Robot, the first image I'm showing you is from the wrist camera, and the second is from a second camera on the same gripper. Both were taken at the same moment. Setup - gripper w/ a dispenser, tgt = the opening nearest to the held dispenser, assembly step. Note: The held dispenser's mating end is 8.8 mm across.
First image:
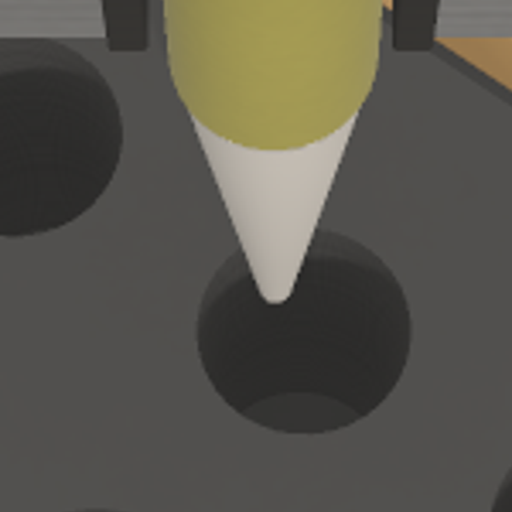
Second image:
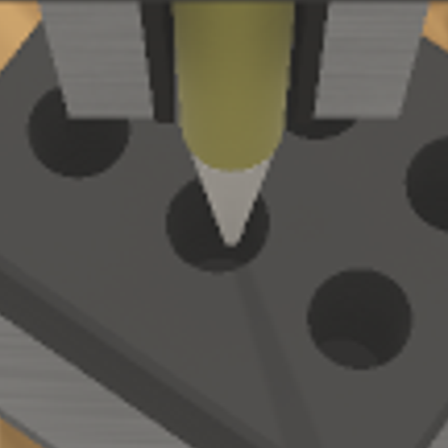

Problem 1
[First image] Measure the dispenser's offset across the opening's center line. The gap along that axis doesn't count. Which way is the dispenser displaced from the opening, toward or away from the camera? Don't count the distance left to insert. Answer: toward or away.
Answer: away
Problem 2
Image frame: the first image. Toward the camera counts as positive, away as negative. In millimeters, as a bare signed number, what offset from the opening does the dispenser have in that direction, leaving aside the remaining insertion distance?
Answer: -2.1
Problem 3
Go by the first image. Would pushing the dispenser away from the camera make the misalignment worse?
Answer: Yes
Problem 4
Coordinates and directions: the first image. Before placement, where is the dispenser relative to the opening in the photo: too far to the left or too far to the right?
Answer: It's too far to the left.
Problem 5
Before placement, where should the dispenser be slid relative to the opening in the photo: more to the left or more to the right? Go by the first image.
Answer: It should be slid more to the right.
